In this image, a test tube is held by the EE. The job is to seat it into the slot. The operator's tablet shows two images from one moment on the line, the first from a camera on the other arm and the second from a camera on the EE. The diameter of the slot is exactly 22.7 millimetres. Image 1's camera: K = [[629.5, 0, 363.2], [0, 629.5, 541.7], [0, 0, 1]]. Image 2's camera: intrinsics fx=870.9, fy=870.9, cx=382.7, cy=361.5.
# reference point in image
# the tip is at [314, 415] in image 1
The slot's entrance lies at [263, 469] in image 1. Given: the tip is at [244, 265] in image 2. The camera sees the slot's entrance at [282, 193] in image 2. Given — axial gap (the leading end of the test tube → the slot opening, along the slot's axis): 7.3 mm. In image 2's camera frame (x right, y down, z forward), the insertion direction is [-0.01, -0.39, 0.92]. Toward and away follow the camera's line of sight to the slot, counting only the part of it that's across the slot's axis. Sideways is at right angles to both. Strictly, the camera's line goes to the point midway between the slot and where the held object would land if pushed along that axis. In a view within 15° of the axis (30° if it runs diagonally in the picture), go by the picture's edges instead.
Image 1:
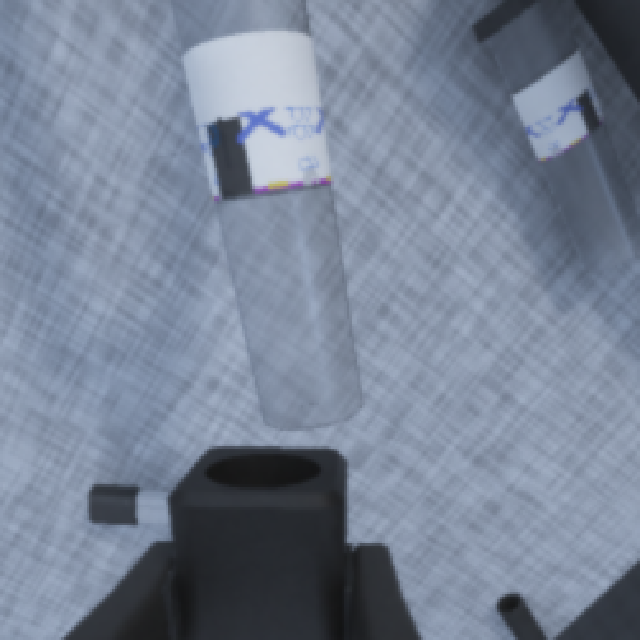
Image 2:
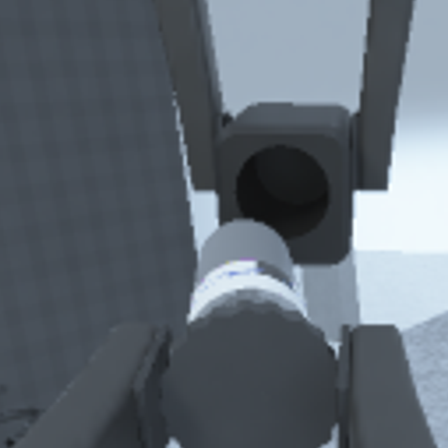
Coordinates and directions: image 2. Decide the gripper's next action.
Swing the test tube's tail end 6° to the left and 7° away from the viewer, pivoting on its tip. Move the test tube 0.9 mm to the right and 18.1 mm toward the viewer. Then push it straight in.
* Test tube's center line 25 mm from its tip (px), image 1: [291, 292]
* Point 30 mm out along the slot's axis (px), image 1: [255, 307]
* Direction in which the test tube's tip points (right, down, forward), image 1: [0.14, 0.88, 0.46]
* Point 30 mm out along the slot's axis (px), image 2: [268, 224]
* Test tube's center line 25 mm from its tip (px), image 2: [246, 292]
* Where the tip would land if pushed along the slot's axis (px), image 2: [248, 256]
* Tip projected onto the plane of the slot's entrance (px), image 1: [314, 448]
